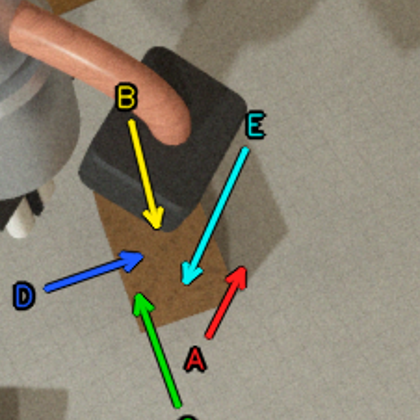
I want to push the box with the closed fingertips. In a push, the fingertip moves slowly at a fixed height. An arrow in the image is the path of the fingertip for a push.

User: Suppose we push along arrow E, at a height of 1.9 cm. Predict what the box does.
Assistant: It slides, and turns clockwise by about 35° (seen from above).

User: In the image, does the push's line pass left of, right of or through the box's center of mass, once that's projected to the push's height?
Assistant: Right of it

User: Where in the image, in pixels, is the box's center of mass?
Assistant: [162, 248]

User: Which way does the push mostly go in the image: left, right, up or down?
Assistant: down

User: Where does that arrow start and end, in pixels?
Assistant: From [245, 149] to [186, 280]
